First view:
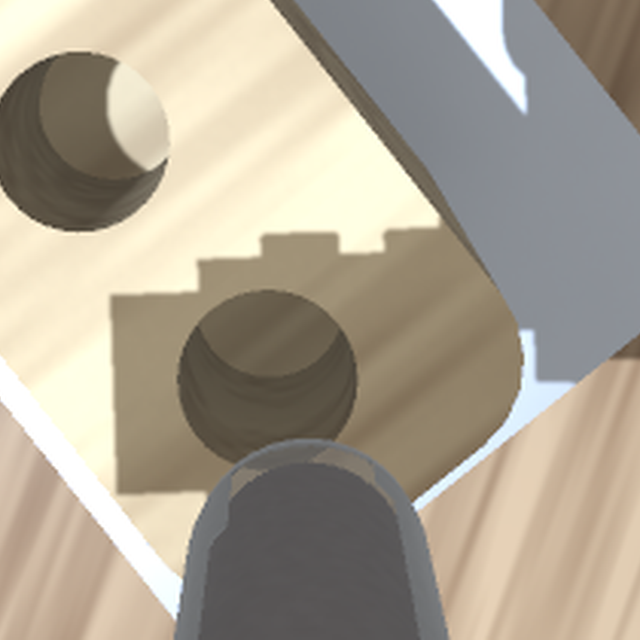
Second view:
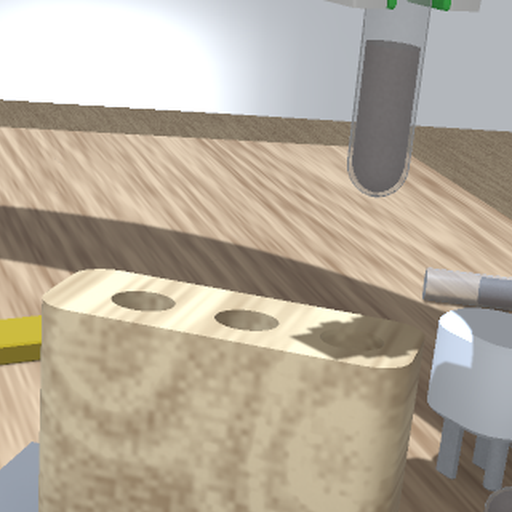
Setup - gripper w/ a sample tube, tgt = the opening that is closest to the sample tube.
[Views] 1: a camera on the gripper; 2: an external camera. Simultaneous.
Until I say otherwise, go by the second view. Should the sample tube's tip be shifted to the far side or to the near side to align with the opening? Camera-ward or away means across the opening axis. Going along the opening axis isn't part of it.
Near side
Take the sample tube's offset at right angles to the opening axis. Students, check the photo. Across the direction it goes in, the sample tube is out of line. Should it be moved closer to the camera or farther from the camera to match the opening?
Closer
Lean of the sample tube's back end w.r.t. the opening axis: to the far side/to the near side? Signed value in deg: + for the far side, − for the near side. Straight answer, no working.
0
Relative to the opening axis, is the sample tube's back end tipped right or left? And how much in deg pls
0°
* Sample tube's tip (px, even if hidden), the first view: (306, 519)
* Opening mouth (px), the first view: (267, 380)
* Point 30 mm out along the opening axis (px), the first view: (261, 576)
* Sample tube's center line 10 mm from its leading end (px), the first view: (309, 614)
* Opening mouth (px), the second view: (352, 339)
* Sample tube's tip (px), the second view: (374, 195)
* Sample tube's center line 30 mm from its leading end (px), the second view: (396, 21)
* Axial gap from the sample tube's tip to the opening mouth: 26.7 mm
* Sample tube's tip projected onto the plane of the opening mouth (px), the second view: (356, 336)
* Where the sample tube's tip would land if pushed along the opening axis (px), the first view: (300, 360)
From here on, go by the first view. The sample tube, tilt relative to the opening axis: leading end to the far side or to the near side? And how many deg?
0°
